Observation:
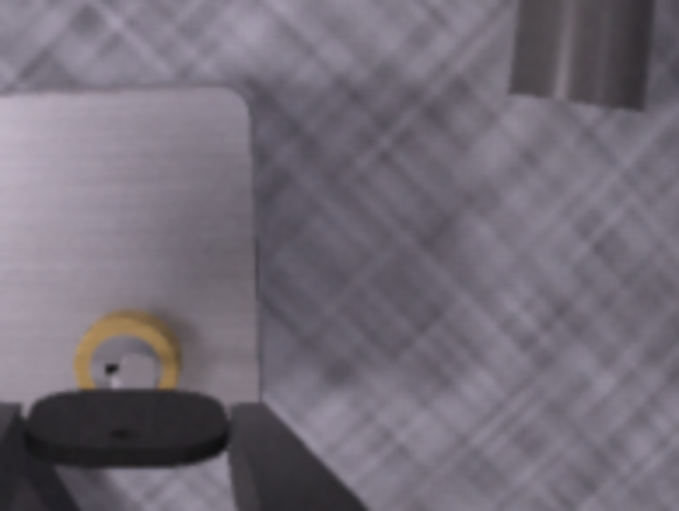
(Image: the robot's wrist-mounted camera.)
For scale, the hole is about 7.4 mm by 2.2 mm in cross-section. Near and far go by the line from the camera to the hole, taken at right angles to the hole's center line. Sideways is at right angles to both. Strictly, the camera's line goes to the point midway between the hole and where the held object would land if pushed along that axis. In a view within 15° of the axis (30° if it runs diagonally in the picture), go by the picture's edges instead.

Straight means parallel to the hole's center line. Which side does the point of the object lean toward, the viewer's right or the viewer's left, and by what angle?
The viewer's left, 4°
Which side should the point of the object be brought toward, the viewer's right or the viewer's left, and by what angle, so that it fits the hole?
The viewer's right, 4°
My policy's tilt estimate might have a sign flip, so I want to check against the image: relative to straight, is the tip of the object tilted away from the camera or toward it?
The tip is tilted away from the camera.
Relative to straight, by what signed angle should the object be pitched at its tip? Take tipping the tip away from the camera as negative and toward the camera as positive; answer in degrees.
+6°
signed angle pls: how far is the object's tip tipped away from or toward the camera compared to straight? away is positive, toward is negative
+6°
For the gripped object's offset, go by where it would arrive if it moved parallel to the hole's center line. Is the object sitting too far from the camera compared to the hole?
No
